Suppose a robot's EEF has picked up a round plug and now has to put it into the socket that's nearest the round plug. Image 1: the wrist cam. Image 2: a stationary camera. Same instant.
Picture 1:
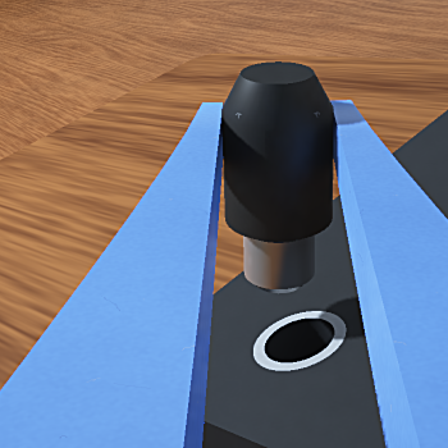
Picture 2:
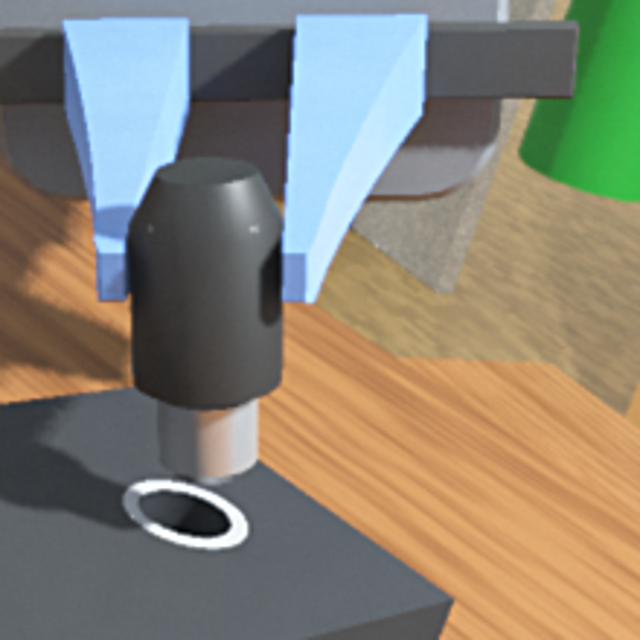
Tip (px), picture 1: [279, 280]
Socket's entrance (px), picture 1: [299, 339]
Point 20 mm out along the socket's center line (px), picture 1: [270, 251]
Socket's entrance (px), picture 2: [185, 513]
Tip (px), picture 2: [207, 470]
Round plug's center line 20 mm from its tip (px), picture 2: [206, 336]
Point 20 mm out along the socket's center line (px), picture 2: [221, 392]
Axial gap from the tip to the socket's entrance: 10.4 mm
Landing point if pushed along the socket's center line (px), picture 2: [188, 533]
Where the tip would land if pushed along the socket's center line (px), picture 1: [294, 324]
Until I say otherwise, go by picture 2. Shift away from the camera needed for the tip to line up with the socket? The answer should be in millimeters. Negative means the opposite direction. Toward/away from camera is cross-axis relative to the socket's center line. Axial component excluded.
5.8
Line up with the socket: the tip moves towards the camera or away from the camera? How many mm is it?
5.8 mm away
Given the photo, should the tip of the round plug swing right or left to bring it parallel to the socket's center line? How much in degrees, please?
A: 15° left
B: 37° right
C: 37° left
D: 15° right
A
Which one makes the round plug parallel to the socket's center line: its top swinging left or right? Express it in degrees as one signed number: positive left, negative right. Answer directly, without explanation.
-15
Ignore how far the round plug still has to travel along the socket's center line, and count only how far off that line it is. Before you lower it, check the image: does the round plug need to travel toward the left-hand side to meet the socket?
Yes
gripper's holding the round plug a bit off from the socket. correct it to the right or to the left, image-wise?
to the left
